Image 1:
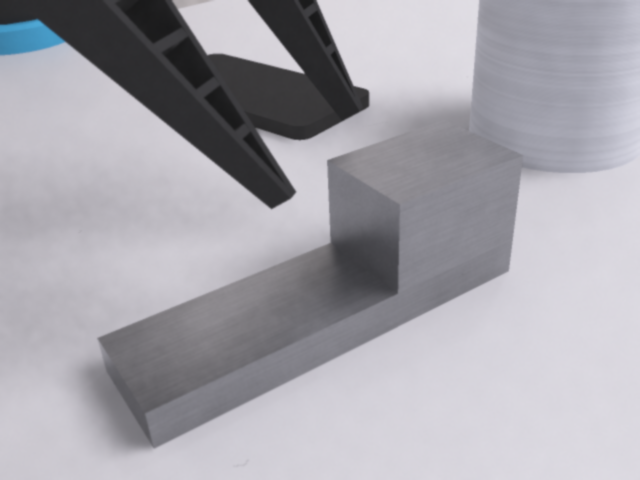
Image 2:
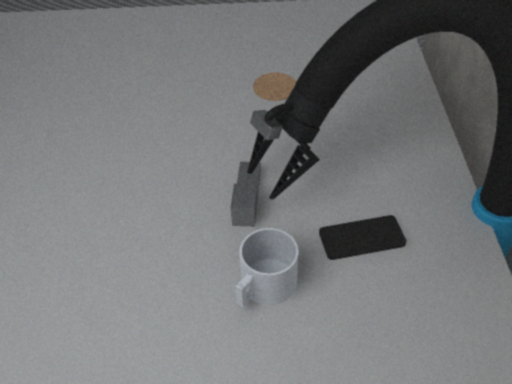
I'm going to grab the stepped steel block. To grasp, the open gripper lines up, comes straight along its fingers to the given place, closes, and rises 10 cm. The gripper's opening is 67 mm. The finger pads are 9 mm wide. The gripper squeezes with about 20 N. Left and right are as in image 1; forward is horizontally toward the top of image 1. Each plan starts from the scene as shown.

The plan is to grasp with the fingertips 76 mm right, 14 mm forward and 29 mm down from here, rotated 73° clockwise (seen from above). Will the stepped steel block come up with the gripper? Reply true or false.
false

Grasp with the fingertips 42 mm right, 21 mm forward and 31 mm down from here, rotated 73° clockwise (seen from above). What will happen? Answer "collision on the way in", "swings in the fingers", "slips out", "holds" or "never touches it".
collision on the way in

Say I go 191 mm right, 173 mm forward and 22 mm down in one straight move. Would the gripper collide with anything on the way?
Yes.
